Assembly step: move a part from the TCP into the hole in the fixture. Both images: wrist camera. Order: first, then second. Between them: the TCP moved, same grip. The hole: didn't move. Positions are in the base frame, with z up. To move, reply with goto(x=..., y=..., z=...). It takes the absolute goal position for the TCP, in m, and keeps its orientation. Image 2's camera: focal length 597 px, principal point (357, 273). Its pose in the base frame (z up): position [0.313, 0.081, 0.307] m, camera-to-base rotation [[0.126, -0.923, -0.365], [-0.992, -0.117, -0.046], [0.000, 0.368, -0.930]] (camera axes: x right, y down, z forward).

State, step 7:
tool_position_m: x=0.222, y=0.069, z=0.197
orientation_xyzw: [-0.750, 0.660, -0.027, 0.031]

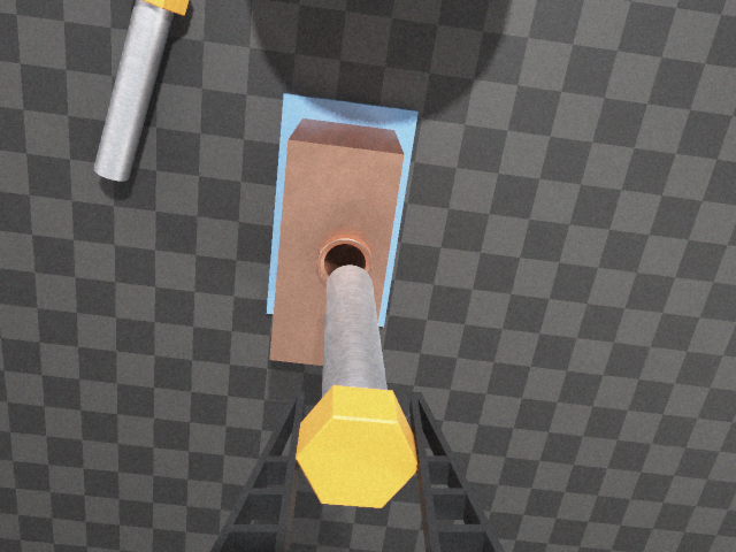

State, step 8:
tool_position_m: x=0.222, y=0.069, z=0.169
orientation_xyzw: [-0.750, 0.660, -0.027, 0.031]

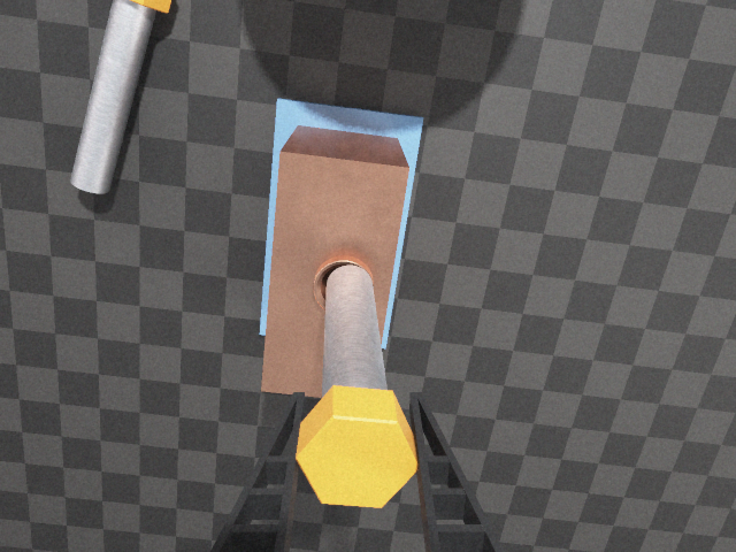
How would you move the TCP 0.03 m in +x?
goto(x=0.252, y=0.069, z=0.169)
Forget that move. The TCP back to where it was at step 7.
goto(x=0.222, y=0.069, z=0.197)
